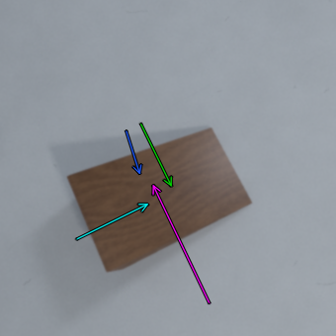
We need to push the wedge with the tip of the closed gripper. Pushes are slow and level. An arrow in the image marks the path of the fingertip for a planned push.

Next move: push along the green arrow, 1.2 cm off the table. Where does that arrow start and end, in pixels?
From (140, 123) to (171, 185)

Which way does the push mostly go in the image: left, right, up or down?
down

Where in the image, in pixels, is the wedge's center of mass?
(148, 201)

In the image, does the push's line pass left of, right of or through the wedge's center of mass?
Right of it

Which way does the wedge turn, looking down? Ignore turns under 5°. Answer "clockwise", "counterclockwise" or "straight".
clockwise
